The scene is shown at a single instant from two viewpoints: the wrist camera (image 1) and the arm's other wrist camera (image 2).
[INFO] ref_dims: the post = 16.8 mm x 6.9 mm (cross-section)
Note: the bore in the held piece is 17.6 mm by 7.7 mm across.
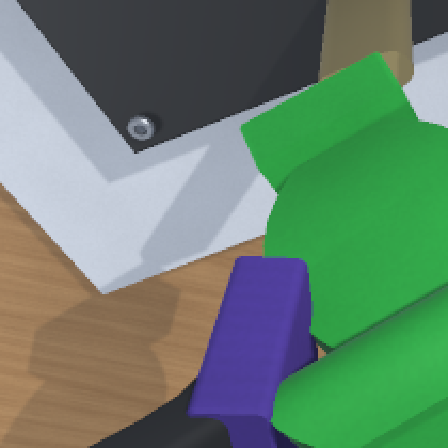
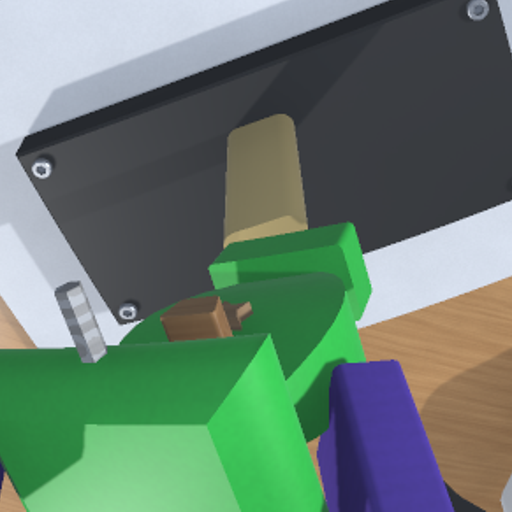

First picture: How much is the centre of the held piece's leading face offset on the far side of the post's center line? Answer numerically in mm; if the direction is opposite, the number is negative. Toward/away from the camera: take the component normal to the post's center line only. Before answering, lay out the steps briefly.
The first picture: leading end at [328, 118], post at [365, 80]
The second picture: leading end at [299, 268], post at [265, 238]
Let g be the gap along the axis, d the offset away from the first picture's camera, and s the offset to the right in the first picture
s ≈ -5.5 mm
In the first picture it looks 6.4 mm out along the axis: 0.46 g + 0.89 d + 0.03 s = 6.4
In the second picture it looks 5.8 mm out along the axis: 0.59 g - 0.79 d - 0.17 s = 5.8
Solving: g = 10.7 mm, d = 1.8 mm
Final answer: 1.8
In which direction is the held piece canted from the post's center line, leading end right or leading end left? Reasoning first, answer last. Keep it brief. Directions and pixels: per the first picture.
Leading end at [328, 118]
30 mm back along its center line: [396, 244]
If it were straight, that would be at [318, 228]
The difference has a component of 78.9 px right
At about 7.37 px/mm, that's 78.9 / 7.37 = 10.7 mm
Its rear end leans asin(10.7 / 30) = 21° that way, so its leading end points left
Final answer: Left
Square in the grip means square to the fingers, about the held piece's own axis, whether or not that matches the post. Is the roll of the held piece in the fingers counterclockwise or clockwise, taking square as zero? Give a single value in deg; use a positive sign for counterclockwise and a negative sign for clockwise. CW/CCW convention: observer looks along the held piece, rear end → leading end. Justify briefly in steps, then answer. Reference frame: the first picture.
Across its leading end, its midline runs from [260, 155] to [395, 81]
Square in the fingers, that would run from [251, 135] to [401, 102]
So it's rolled about 21° counterclockwise
Final answer: 21
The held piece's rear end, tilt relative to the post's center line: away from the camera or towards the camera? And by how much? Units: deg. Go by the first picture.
Away, 7°
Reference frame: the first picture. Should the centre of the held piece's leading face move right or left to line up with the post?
Right
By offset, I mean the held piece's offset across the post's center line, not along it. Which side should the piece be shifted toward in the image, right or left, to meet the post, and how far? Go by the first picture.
Right, 5.5 mm
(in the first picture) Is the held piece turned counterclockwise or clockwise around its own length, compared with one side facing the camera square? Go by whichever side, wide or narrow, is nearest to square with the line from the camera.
Counterclockwise
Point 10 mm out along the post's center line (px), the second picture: [266, 270]
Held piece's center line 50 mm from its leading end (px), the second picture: [186, 442]
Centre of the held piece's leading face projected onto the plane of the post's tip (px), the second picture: [295, 233]
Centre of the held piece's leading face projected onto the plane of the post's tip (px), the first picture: [331, 86]
